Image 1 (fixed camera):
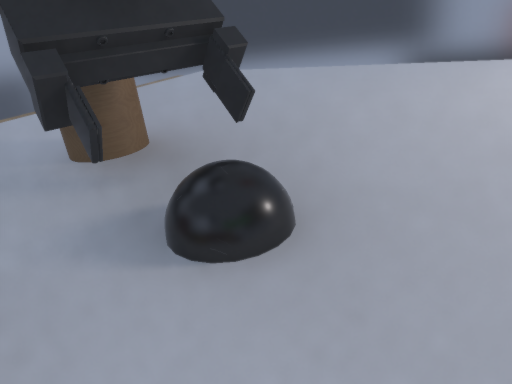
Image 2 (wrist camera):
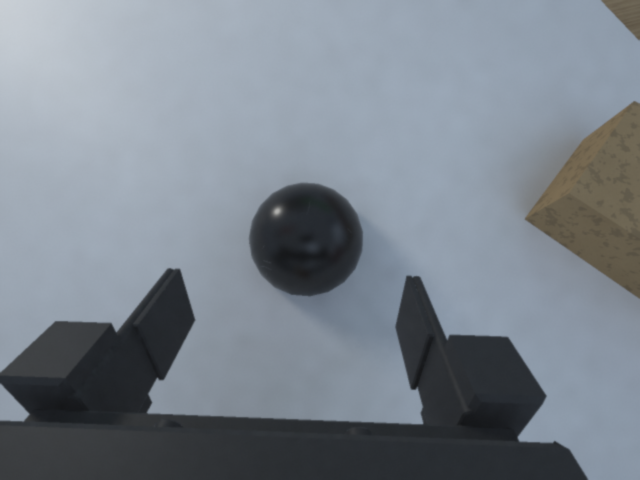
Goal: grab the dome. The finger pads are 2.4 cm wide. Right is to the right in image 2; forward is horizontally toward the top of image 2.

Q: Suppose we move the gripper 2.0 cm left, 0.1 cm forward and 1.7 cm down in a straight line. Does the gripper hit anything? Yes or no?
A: No
